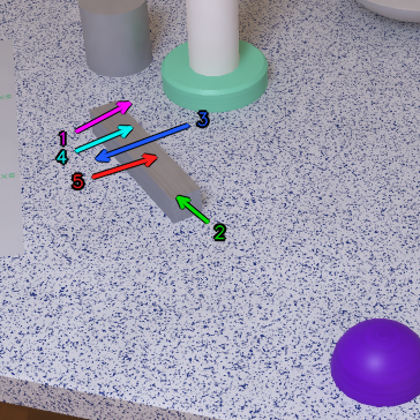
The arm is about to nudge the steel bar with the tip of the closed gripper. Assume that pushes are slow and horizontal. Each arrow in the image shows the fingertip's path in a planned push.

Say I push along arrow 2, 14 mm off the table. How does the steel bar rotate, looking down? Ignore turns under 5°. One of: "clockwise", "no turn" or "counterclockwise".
no turn
